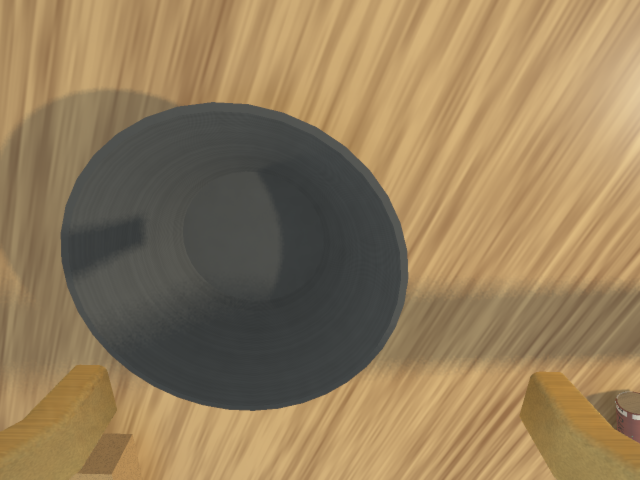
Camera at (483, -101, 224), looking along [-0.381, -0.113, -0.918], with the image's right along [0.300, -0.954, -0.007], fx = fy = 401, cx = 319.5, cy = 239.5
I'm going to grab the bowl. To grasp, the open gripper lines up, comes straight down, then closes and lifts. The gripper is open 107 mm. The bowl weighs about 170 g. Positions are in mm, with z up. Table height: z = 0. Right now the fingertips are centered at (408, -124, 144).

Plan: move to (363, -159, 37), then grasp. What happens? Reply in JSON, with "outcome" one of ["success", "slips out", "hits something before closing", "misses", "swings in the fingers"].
{"outcome": "swings in the fingers"}
